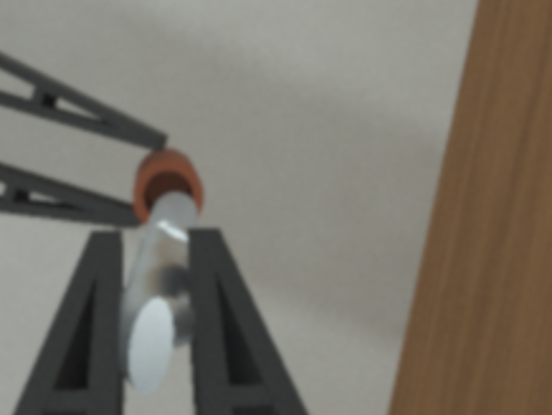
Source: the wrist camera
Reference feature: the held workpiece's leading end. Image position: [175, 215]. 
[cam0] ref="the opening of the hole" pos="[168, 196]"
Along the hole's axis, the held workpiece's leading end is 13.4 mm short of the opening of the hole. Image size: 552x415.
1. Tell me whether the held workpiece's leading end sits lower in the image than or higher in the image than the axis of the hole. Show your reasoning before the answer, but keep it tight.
Leading end at [175, 215], hole at [168, 196]
Gap along the axis ≈ 13.4 mm
Pushed straight in, it lands at [173, 206]
Its miss has a component of 10.0 px down in the image
Scale that way ≈ 5.92 px/mm
Offset = 10.0 / 5.92 = 1.7 mm
Answer: lower
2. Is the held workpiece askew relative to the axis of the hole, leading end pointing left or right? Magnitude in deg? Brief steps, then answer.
Leading end at [175, 215]
50 mm back along its center line: [166, 262]
If it were straight, that would be at [184, 268]
The difference has a component of 17.6 px left
At about 8.46 px/mm, that's 17.6 / 8.46 = 2.1 mm
Its back end leans asin(2.1 / 50) = 2° that way, so its leading end points right
Answer: right, 2 degrees
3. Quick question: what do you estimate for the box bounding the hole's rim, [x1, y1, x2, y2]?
[143, 170, 193, 222]
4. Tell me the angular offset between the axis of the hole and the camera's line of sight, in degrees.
6 degrees
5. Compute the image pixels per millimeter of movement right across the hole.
5.7
